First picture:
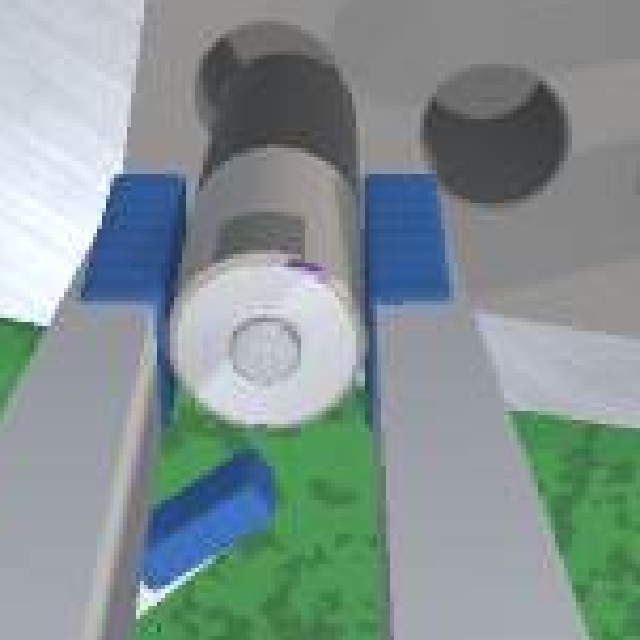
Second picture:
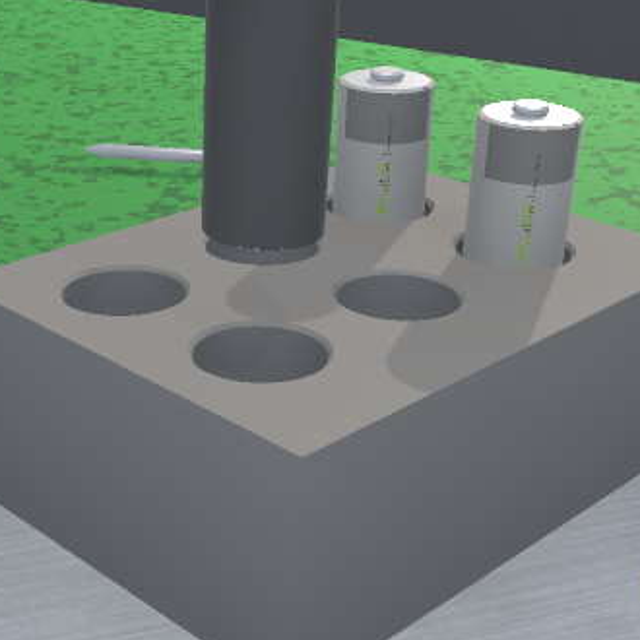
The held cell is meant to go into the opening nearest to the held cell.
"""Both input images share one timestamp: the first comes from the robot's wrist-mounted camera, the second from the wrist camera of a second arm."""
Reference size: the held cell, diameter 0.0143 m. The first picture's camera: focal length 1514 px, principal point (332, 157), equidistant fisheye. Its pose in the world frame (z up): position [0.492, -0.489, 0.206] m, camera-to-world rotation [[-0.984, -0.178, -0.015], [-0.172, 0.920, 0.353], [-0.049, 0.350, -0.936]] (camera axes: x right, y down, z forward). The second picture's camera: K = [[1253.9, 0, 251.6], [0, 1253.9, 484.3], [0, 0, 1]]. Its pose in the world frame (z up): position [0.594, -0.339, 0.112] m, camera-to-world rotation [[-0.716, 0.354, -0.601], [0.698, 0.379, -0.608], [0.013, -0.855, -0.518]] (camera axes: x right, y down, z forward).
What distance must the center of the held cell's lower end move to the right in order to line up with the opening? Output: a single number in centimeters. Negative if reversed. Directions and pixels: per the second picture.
-0.01
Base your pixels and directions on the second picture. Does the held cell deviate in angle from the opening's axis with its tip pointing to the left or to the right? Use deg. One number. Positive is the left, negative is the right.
1
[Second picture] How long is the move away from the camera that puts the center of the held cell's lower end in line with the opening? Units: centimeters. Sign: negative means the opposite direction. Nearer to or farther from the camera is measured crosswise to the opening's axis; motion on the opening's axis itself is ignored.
-0.38
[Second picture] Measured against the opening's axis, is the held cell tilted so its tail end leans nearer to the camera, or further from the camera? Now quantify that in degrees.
2 deg further
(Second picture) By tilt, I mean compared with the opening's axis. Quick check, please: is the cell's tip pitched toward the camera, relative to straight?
Yes
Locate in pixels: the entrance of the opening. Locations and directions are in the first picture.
(266, 97)
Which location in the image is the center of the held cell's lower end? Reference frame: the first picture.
(285, 119)
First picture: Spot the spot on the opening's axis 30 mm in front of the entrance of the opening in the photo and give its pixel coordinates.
(237, 200)
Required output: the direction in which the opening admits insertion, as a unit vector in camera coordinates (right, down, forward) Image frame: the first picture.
[0.05, -0.35, 0.94]
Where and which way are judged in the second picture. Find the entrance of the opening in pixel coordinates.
(260, 350)
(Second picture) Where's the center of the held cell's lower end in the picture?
(262, 232)
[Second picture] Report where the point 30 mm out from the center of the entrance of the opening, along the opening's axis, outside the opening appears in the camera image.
(264, 94)
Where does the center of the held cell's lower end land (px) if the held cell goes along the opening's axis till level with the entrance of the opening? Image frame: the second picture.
(260, 336)
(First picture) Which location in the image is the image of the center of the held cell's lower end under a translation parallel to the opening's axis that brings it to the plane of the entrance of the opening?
(295, 79)
